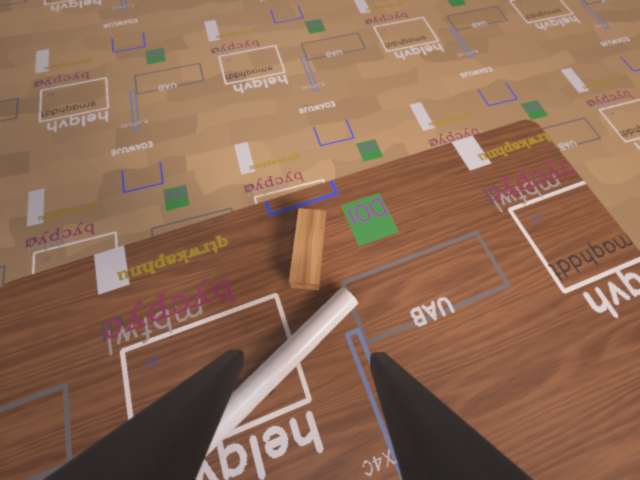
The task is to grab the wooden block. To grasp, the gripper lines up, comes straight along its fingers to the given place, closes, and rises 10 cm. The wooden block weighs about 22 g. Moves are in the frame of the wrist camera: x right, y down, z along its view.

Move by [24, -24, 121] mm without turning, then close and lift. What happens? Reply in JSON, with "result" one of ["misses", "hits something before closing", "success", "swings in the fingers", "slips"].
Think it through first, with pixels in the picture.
Open fingertips: [310, 270] and [372, 271]
Their height above the table: 7 mm
Way in: a finger hits the wooden block at [307, 280].
Answer: {"result": "hits something before closing"}

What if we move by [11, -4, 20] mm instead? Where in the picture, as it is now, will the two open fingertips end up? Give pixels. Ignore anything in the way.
[277, 332] and [385, 334]

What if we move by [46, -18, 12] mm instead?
[350, 309] and [464, 312]
